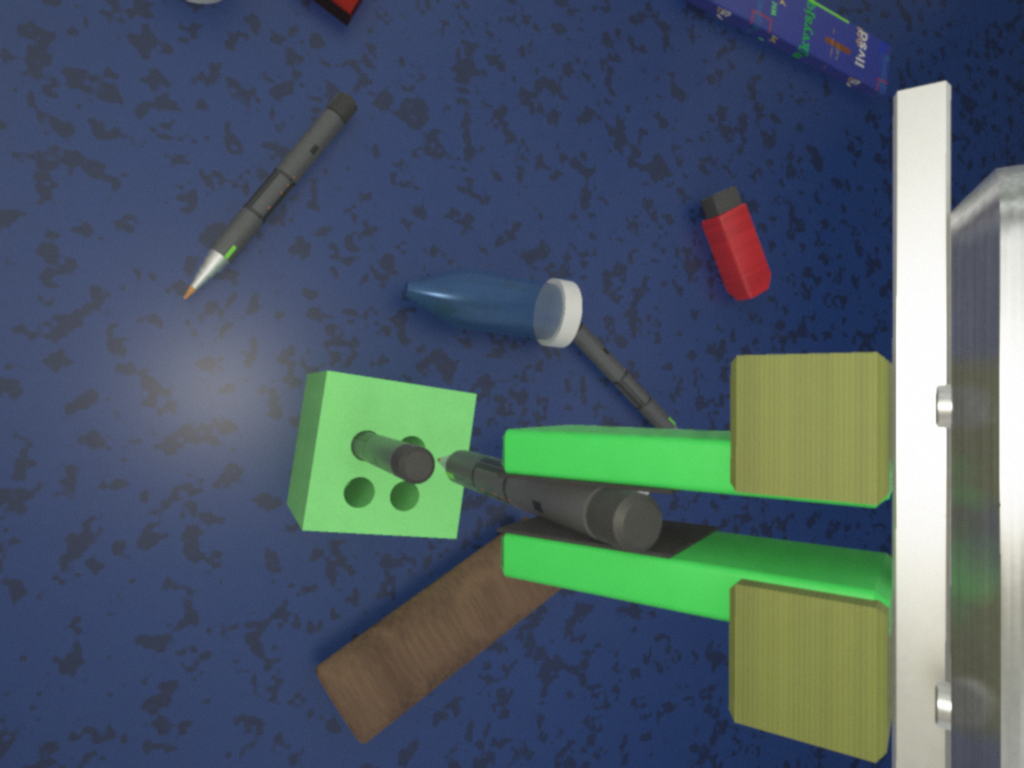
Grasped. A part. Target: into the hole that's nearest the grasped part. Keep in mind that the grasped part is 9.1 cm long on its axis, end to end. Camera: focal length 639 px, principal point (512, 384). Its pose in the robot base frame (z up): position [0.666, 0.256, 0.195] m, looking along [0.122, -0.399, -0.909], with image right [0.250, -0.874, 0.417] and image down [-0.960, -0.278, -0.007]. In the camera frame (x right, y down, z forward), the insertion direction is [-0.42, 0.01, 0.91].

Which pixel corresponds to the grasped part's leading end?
(438, 459)

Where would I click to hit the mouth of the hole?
(411, 450)

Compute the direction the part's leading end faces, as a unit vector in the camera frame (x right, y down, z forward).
[-0.42, 0.01, 0.91]

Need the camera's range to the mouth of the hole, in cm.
19.8 cm

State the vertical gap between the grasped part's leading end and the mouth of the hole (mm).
26.2 mm

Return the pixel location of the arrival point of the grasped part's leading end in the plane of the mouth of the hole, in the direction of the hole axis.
(411, 451)

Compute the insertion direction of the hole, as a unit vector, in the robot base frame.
[0.00, 0.00, -1.00]

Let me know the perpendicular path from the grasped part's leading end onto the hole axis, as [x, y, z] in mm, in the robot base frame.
[0.0, 0.1, 0.0]

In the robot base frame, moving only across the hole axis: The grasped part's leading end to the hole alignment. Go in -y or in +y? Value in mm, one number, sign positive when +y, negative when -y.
0.1

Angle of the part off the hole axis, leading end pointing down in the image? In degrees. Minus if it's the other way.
0

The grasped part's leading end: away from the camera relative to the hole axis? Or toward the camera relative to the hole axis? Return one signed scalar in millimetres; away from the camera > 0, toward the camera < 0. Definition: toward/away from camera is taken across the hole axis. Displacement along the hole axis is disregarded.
0.1
